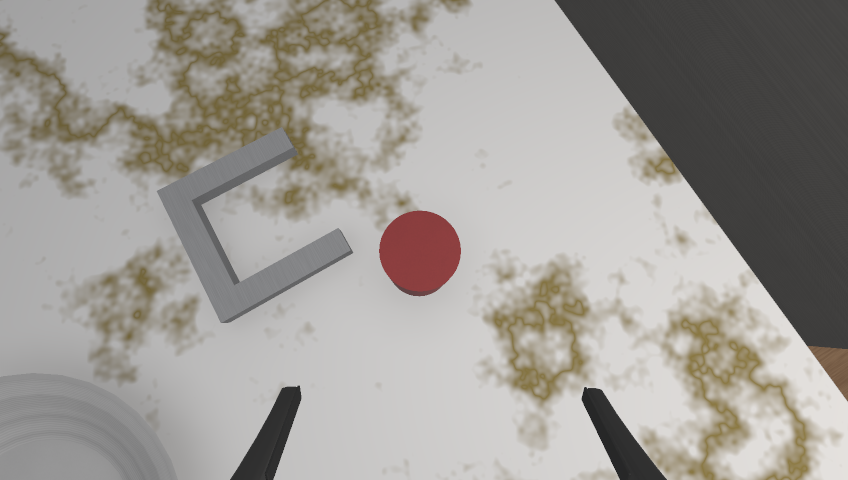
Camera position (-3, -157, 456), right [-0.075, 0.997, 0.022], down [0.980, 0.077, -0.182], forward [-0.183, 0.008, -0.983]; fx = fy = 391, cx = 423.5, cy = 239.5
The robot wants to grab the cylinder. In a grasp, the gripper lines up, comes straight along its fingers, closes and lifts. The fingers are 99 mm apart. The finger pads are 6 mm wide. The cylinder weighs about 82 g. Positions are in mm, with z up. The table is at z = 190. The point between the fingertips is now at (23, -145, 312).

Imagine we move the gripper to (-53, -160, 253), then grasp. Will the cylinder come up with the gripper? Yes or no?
No

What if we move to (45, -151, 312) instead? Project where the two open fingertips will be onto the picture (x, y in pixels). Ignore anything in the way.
(273, 457) and (563, 458)

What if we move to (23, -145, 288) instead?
(318, 379) and (557, 381)

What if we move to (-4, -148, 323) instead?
(292, 309) and (586, 312)
